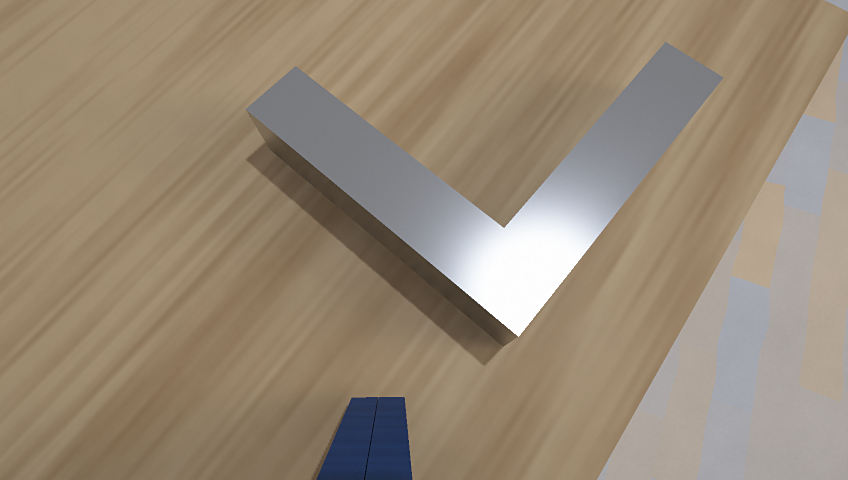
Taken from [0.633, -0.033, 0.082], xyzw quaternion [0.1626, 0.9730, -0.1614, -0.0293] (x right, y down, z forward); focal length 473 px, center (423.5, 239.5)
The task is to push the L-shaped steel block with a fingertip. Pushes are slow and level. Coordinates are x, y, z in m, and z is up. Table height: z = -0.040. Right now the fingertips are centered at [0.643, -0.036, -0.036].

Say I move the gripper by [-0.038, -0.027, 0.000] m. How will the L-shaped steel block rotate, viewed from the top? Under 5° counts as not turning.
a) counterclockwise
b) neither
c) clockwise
a

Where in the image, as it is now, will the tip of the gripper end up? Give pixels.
[486, 253]

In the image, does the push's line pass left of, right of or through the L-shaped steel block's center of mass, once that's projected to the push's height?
Right of it

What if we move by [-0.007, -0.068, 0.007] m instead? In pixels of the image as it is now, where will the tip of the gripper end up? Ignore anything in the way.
[326, 140]
